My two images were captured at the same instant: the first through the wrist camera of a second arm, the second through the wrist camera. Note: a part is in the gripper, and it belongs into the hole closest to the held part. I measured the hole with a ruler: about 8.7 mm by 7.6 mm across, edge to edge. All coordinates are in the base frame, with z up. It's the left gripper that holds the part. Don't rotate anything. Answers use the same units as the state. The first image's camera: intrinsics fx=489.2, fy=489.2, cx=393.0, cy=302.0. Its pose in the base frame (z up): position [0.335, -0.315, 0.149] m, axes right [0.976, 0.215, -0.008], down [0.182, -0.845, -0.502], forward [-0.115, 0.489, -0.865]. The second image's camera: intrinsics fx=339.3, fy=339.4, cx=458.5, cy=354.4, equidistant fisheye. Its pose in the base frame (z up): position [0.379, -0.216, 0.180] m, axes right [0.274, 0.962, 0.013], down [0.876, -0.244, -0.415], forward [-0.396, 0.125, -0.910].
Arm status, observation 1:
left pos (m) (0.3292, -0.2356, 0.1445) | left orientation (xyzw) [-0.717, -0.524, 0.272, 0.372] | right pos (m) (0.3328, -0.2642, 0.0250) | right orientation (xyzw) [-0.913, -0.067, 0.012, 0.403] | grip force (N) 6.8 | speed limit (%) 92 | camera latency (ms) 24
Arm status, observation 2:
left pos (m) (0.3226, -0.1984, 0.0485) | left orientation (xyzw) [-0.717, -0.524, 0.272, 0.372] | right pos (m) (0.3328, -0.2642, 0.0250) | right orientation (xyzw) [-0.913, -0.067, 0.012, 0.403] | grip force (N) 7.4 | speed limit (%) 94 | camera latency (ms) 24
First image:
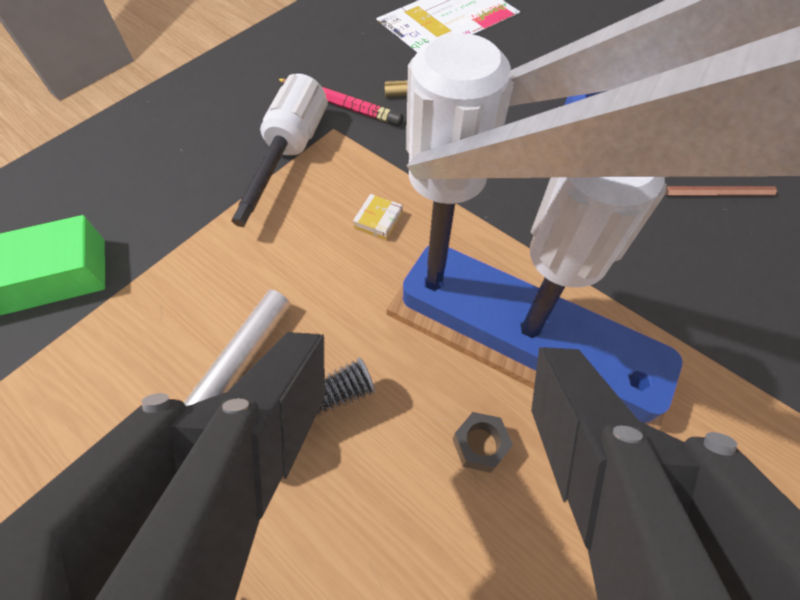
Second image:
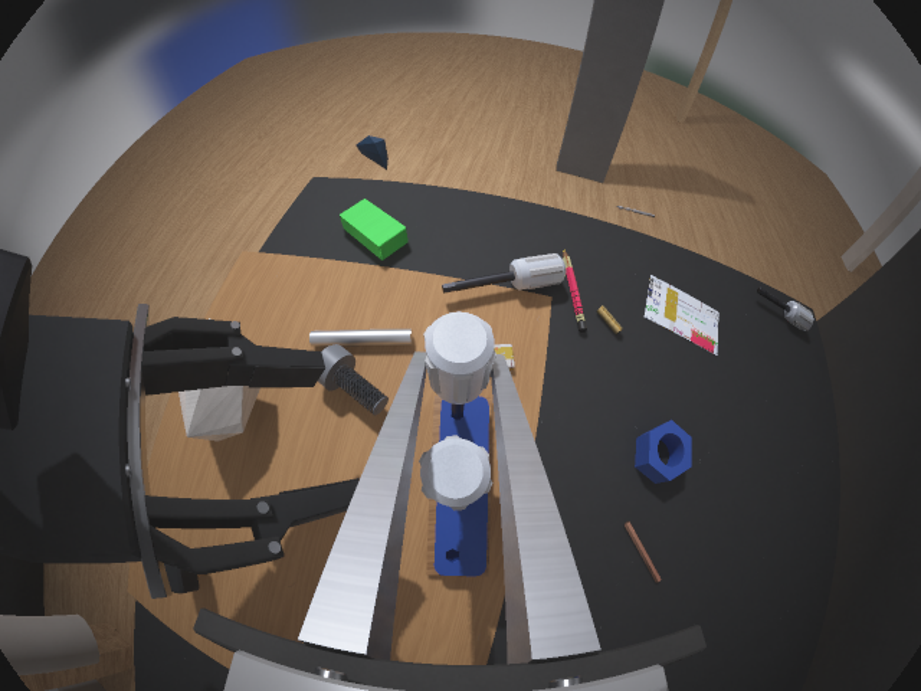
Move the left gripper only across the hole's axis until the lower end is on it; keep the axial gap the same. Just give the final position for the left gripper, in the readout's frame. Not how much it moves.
(0.3225, -0.1984, 0.0485)
